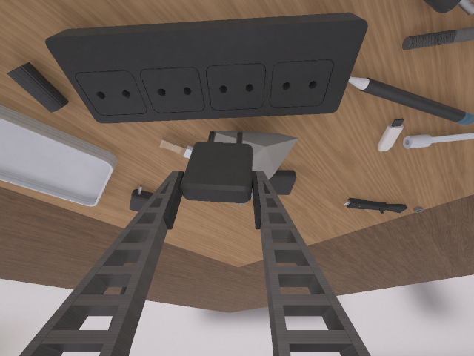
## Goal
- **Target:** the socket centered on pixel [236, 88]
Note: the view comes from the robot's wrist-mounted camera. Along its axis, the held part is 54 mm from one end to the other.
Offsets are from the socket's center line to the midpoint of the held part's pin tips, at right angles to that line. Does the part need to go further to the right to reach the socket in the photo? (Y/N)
Y
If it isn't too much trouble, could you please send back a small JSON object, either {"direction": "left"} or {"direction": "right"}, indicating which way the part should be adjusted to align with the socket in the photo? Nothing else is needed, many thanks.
{"direction": "right"}
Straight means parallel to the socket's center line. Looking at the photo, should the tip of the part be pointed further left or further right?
It should be pointed further left.
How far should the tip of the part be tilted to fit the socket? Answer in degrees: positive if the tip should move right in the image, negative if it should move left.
-4°
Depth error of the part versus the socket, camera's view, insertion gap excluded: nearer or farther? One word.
farther
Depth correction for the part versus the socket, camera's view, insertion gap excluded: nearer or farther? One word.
nearer
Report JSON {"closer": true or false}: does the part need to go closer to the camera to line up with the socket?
{"closer": true}
